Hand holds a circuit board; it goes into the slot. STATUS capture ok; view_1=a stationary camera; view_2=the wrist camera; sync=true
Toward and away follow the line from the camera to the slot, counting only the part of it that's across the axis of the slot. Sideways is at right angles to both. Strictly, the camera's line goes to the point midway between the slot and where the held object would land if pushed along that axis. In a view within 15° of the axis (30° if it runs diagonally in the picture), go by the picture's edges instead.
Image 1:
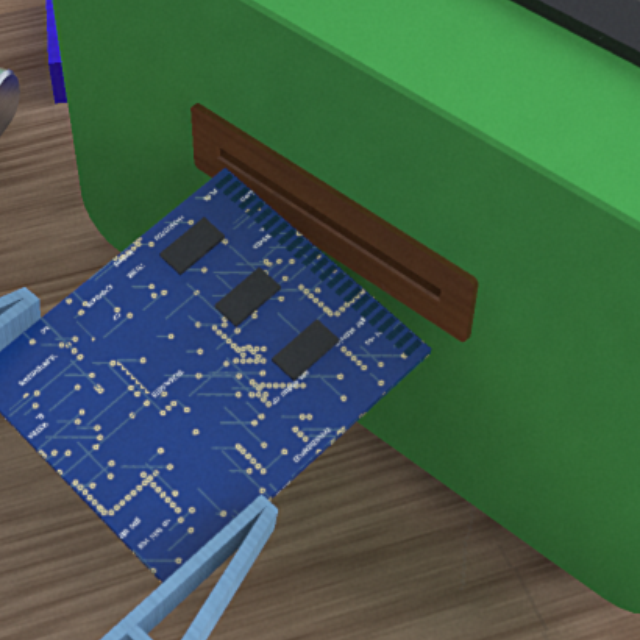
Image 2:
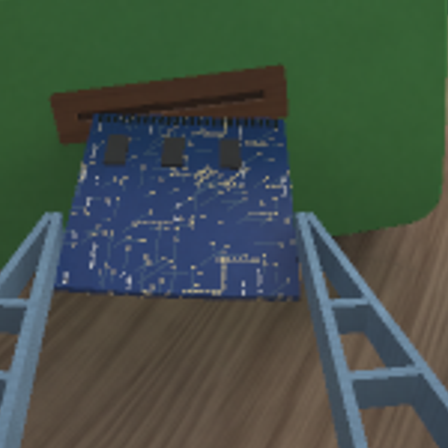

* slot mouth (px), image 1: (323, 220)
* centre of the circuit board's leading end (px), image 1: (325, 256)
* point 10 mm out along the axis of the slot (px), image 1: (284, 251)
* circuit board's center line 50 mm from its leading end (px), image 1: (105, 446)
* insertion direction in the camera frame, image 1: [0.68, -0.57, 0.47]
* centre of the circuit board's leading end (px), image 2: (188, 118)
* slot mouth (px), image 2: (169, 107)
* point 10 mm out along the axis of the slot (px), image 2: (168, 124)
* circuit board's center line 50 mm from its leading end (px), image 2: (178, 264)
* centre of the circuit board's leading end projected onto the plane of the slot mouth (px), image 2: (188, 109)
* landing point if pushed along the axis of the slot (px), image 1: (345, 240)

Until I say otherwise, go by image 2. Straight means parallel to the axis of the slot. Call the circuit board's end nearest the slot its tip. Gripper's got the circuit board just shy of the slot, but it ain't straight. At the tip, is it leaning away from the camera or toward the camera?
Toward

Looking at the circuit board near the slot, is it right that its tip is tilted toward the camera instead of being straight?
Yes

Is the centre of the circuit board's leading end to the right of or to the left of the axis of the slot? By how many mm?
right, 5 mm

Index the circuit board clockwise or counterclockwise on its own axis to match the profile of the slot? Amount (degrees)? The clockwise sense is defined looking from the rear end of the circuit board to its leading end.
counterclockwise, 8 degrees

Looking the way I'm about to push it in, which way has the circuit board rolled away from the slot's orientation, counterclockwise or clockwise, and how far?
Clockwise, 8°.

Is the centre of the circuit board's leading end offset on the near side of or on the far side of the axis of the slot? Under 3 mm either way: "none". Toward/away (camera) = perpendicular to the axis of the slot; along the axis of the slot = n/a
none

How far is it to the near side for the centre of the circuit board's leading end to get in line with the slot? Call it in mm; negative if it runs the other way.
1

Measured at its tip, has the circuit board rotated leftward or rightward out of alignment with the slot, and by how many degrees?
Rightward, 3°

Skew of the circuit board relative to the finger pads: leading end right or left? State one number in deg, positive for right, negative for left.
3
